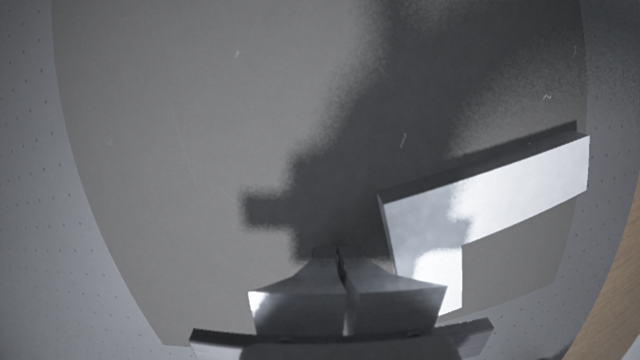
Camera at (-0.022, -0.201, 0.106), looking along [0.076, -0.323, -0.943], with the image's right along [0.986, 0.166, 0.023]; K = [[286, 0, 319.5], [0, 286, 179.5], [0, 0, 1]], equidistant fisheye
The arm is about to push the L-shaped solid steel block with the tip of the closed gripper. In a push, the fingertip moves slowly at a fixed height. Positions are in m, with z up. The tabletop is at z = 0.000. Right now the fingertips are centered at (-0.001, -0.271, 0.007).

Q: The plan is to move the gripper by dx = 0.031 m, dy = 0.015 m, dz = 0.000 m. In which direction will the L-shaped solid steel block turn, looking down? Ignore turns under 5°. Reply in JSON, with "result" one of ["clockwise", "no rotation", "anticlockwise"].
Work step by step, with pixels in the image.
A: The push goes from (336, 262) to (414, 239).
In the image, it goes mostly right.
The center of mass is at (483, 216).
The push's line passes through the center of mass.
Pushing right, through the center of mass, slides it with almost no turn.
Answer: {"result": "no rotation"}
